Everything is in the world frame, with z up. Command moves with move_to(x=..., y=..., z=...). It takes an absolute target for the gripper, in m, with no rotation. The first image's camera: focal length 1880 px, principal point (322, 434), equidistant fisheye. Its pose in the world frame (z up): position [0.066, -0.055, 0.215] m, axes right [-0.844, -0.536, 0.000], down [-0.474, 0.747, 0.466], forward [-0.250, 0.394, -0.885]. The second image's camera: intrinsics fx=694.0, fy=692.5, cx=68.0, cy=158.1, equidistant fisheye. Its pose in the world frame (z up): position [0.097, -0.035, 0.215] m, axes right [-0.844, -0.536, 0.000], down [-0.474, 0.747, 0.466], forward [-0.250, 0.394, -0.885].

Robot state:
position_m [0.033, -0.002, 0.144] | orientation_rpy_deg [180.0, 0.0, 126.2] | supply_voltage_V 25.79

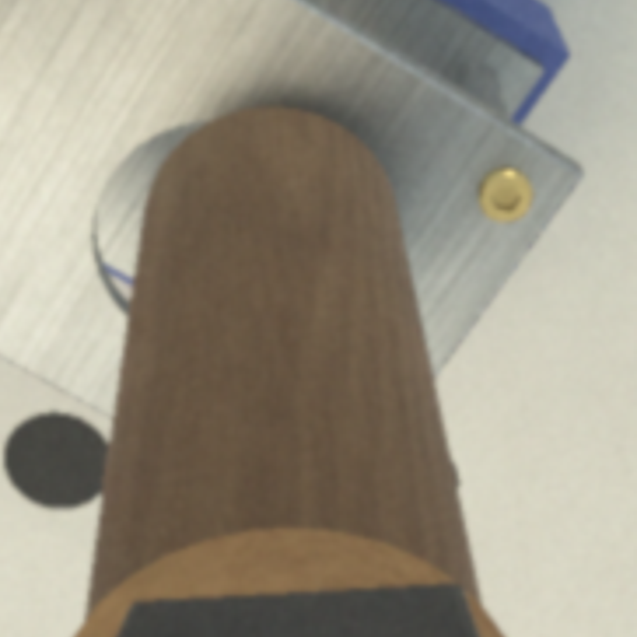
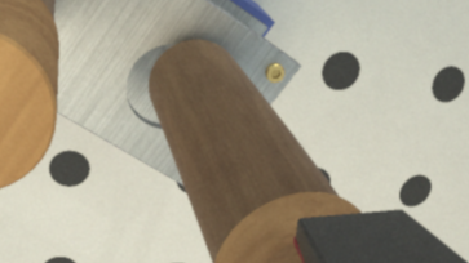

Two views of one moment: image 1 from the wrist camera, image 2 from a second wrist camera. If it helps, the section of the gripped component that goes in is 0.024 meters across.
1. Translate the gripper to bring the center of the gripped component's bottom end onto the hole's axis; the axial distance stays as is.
move_to(x=0.036, y=0.003, z=0.144)

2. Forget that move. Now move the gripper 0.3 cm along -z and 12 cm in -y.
move_to(x=0.033, y=-0.122, z=0.141)
